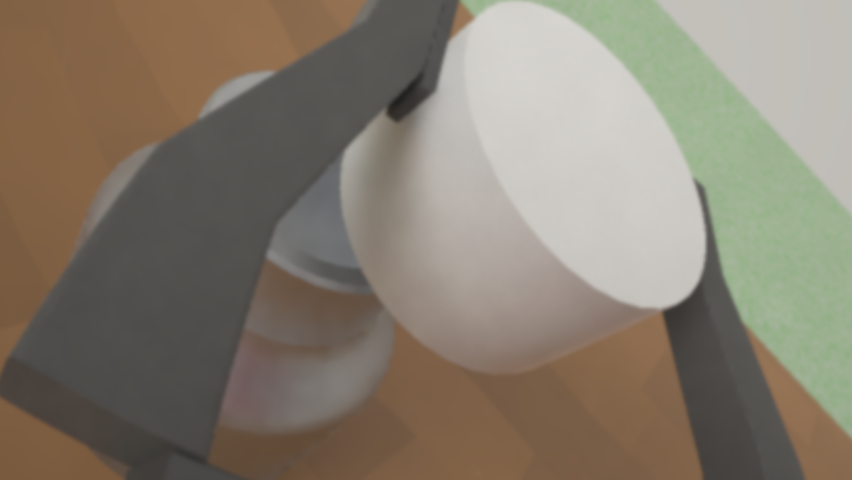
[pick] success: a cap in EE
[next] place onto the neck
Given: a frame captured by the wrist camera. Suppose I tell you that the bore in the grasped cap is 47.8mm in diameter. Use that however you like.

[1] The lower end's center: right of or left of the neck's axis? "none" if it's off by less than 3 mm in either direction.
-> Right

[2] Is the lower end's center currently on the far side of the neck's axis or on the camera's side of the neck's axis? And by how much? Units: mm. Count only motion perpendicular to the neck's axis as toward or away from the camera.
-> 6.3 mm to the far side

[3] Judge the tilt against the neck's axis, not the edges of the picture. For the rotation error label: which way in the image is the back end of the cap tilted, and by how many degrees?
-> Right, 8°

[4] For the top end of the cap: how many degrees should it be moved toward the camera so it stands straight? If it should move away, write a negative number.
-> -7°

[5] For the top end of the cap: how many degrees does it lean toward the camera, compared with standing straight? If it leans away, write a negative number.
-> +7°

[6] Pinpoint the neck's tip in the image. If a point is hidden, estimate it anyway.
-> (326, 170)

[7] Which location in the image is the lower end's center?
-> (470, 228)

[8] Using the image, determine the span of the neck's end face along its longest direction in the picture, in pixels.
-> 264

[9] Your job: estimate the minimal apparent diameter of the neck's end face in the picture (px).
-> 168

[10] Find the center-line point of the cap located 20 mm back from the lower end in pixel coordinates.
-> (551, 176)

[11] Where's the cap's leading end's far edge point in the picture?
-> (521, 158)

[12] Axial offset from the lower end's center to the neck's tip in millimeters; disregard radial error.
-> 6.9 mm

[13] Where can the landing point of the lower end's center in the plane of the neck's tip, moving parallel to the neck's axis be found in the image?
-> (447, 250)
